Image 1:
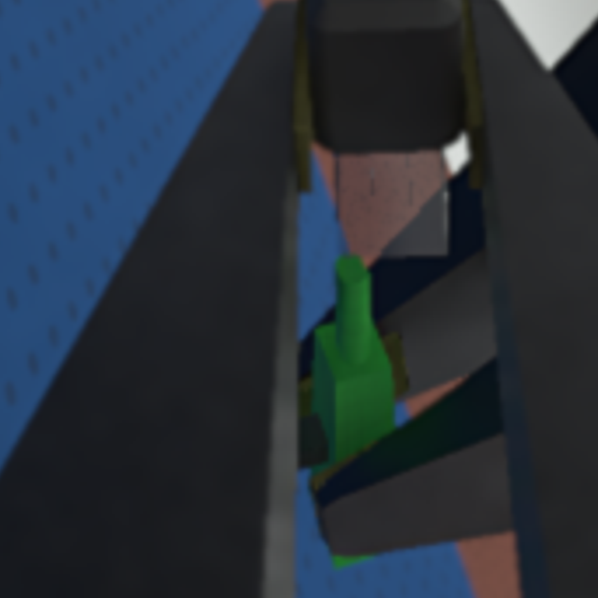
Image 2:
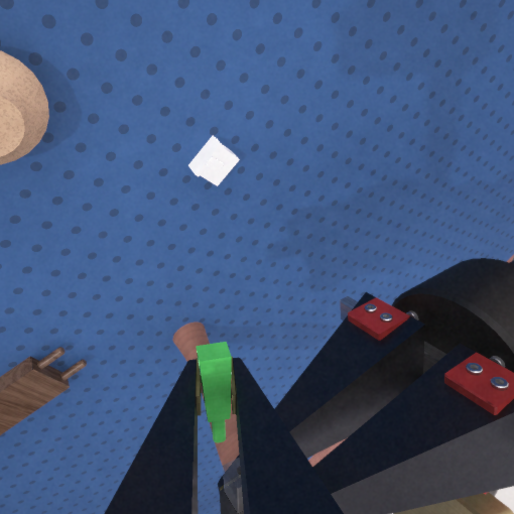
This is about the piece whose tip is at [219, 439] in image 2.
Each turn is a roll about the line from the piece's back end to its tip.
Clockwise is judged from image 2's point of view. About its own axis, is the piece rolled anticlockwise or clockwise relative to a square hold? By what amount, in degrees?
anticlockwise, 8°
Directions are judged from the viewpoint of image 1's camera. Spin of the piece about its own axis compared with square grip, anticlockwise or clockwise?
clockwise
